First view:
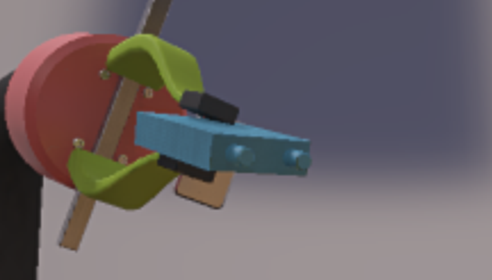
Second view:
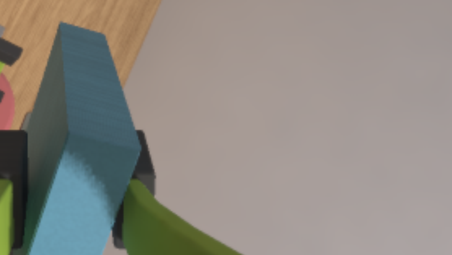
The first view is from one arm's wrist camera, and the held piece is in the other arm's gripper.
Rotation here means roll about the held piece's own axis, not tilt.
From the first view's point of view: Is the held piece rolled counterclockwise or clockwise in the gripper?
counterclockwise
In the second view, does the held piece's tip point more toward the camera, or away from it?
away
